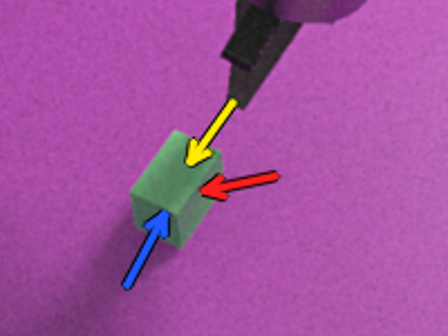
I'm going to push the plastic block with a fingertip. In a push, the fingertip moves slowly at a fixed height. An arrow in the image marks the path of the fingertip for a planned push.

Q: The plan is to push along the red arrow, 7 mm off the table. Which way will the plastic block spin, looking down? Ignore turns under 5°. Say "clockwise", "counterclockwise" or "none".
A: counterclockwise
